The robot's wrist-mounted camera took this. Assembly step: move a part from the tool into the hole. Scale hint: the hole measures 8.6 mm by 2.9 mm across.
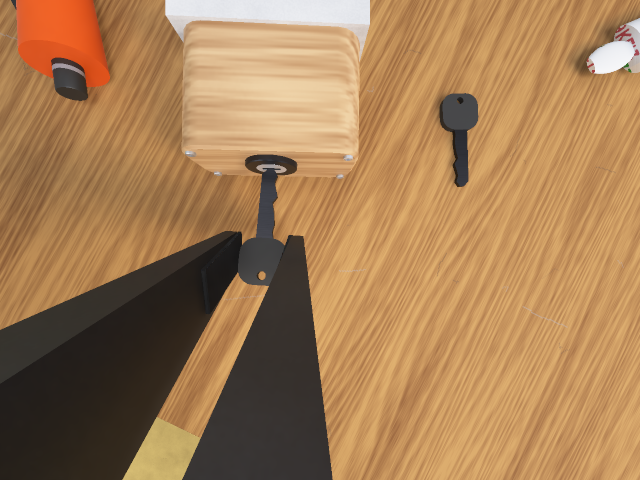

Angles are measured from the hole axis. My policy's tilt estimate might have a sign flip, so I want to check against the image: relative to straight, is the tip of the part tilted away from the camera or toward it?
The tip is tilted away from the camera.
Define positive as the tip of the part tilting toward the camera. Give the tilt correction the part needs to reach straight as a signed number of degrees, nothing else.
7
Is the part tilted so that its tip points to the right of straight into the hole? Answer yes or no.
yes
